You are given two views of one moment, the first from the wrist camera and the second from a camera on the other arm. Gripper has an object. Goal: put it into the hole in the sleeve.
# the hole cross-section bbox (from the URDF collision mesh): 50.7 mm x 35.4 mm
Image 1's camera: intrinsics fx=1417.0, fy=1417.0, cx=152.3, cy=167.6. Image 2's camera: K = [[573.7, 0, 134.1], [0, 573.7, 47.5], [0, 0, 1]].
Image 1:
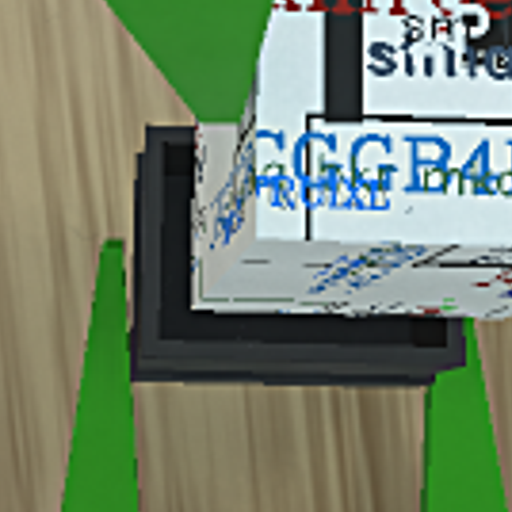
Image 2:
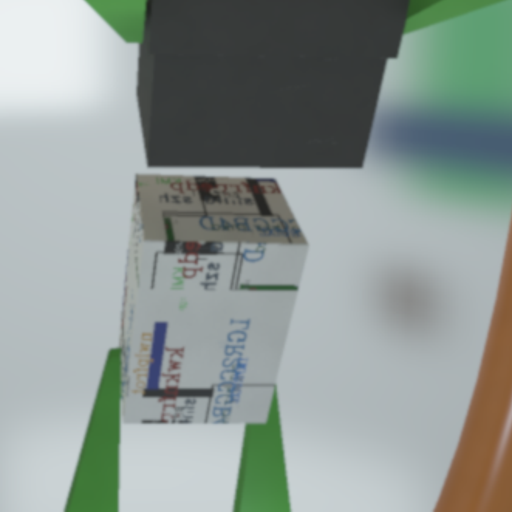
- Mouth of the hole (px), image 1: (303, 243)
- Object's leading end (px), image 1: (347, 208)
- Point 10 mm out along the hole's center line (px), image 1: (311, 235)
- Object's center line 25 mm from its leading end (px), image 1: (381, 179)
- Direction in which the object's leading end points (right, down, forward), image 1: [-0.06, 0.19, 0.98]
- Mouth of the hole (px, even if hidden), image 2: (237, 128)
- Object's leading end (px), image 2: (216, 206)
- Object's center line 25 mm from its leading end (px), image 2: (205, 268)
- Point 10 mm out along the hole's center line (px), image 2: (233, 157)
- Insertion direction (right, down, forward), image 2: [0.05, -0.93, -0.37]
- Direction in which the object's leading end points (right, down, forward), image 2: [0.08, -0.93, -0.37]
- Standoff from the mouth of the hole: 28.7 mm
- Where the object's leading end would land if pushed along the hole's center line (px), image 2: (226, 125)
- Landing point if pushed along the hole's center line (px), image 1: (321, 235)

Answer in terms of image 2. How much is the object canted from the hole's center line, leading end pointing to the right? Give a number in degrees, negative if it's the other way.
2.0

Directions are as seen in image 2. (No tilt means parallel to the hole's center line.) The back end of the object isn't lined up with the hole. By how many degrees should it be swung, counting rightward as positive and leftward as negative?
+2.0°

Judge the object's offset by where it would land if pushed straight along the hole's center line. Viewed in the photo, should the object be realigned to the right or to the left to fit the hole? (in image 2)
Right

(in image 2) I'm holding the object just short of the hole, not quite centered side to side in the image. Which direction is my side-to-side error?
Leftward.

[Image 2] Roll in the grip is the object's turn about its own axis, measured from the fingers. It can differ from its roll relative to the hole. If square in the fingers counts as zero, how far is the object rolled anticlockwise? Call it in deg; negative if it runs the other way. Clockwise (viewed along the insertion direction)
0.0

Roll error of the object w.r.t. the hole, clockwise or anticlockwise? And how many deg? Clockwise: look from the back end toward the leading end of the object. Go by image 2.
0.0°

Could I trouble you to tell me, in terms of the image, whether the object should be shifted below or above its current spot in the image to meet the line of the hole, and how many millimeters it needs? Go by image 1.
Below, 1.4 mm

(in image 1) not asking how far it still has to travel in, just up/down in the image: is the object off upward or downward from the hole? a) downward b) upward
b

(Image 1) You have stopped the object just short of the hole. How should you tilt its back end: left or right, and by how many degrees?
Left, 2.1°

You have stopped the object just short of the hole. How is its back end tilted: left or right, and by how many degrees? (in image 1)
Right, 2.1°
